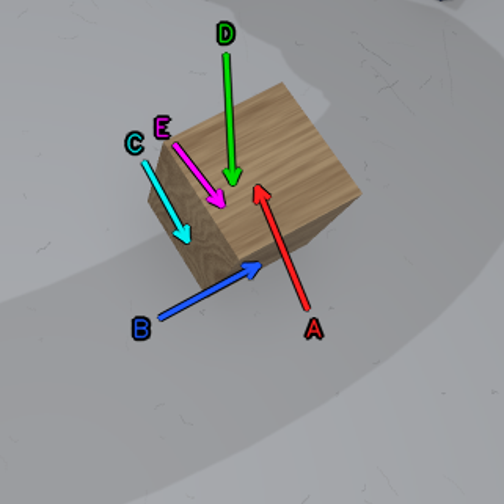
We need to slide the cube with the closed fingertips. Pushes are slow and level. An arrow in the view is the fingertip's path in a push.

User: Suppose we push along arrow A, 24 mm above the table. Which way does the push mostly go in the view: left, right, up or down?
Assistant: up

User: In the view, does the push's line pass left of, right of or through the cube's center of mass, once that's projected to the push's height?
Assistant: Right of it

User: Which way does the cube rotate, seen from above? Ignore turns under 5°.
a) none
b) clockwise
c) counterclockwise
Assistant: c
